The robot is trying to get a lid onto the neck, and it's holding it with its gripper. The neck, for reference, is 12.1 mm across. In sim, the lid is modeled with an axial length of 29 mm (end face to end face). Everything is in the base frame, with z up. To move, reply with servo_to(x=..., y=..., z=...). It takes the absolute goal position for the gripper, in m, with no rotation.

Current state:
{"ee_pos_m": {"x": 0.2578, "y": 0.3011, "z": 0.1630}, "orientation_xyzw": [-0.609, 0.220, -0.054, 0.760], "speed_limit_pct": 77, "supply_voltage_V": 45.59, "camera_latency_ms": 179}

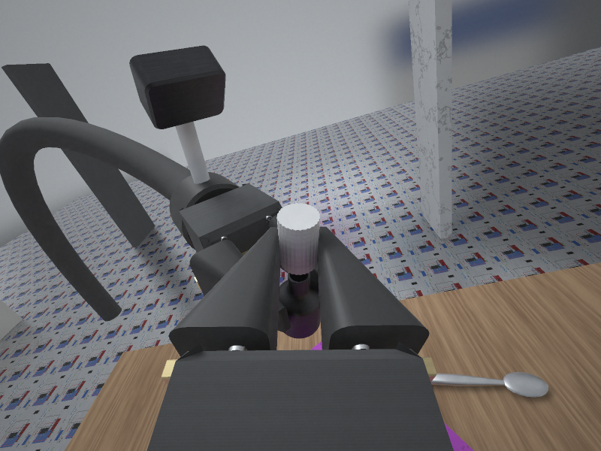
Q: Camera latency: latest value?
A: 179 ms
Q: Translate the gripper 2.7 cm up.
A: servo_to(x=0.2578, y=0.3011, z=0.1900)
